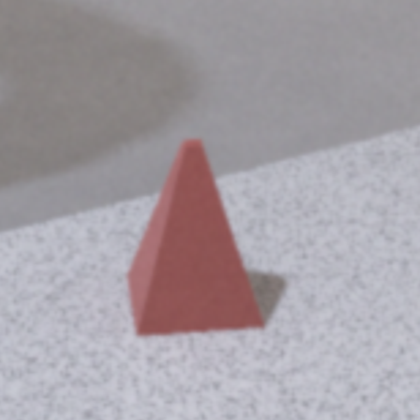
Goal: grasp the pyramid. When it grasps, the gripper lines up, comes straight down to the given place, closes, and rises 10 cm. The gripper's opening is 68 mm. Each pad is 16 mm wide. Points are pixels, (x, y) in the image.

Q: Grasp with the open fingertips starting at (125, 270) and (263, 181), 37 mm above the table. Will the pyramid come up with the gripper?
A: No
